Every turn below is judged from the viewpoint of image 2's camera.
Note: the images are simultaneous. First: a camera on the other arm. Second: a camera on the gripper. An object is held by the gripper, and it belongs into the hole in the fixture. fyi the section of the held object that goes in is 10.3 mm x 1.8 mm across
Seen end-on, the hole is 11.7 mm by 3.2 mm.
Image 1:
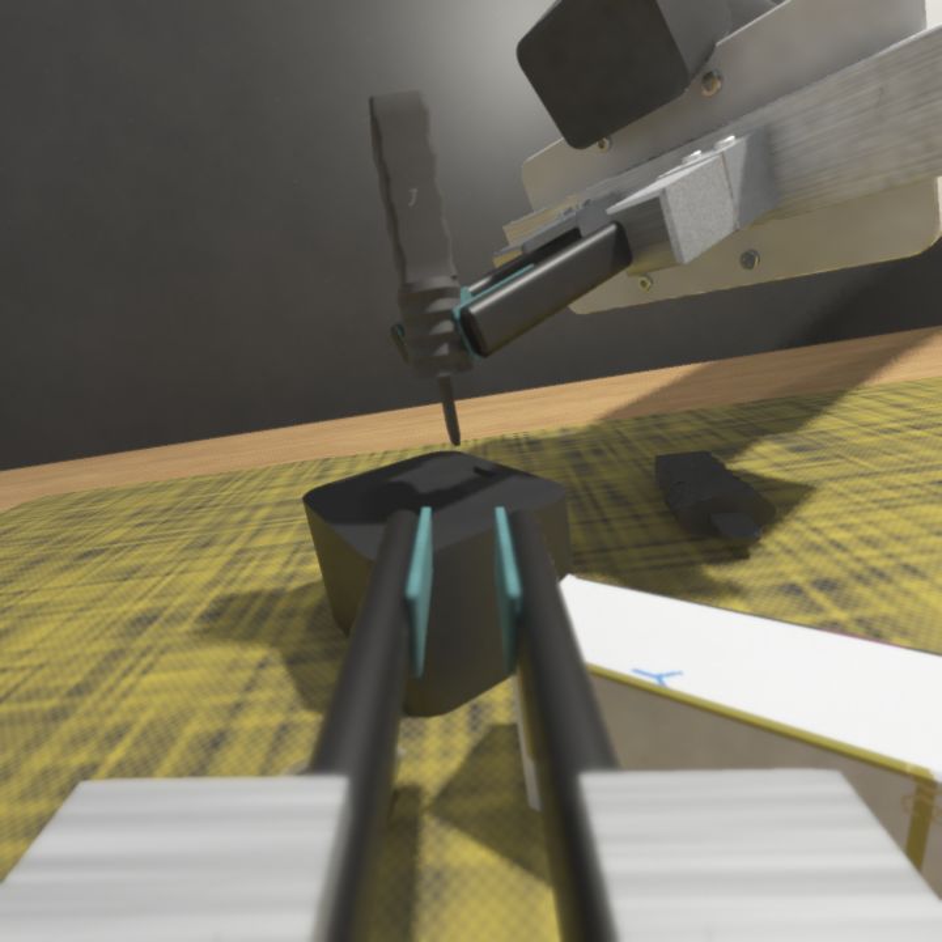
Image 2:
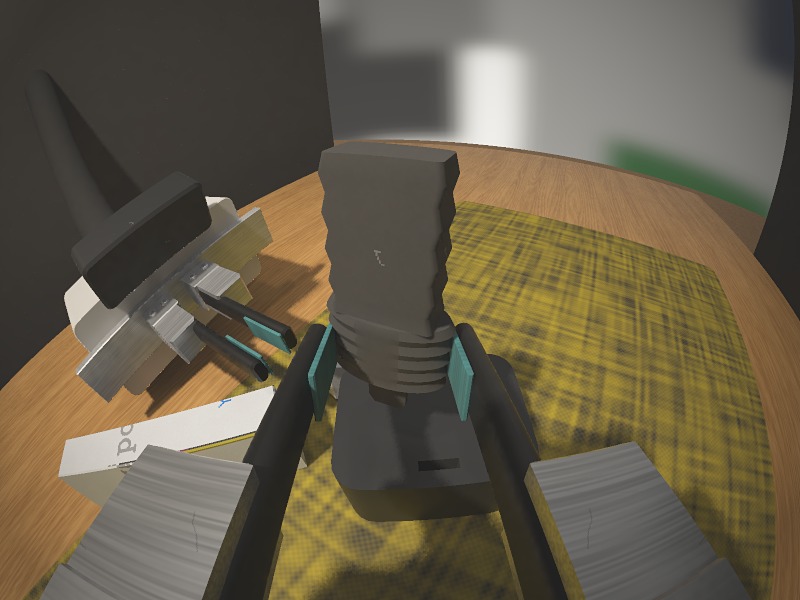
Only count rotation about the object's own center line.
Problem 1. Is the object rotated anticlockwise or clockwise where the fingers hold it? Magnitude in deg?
22° clockwise
